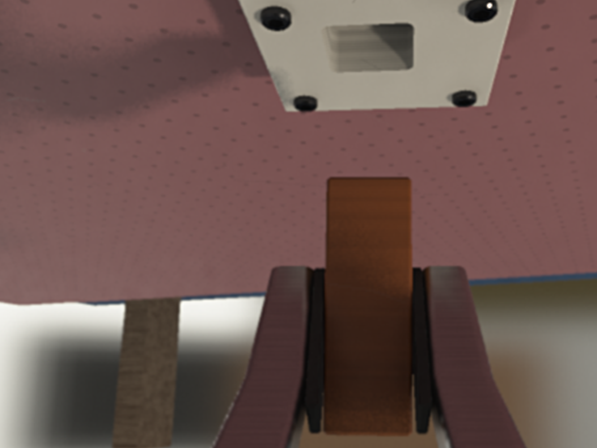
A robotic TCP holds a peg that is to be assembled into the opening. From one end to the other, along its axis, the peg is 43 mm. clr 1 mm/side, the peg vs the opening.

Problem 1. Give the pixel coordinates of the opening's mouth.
(369, 49)

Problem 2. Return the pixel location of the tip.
(369, 185)

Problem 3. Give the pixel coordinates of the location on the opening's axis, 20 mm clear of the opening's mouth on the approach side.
(369, 149)

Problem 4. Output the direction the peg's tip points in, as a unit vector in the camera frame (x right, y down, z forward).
[0.01, -0.99, 0.13]

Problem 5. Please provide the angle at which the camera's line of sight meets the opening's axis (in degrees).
60°

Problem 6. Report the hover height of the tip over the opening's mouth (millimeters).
26.4 mm

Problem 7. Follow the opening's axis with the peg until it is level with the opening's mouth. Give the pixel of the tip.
(369, 53)

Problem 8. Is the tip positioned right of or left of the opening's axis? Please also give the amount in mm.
0.0 mm

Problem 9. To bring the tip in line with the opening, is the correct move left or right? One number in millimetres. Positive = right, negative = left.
0.0

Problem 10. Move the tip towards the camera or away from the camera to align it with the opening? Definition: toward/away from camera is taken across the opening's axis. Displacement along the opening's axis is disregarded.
Towards

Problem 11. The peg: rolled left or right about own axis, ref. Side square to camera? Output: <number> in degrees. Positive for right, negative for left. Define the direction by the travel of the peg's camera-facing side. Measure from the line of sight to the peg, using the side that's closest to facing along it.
0

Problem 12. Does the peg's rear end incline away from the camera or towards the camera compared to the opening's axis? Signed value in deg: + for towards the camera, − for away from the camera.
-6

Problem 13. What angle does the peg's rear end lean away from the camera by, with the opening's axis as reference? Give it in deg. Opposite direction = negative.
6

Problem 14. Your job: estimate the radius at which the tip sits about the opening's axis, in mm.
1.3 mm
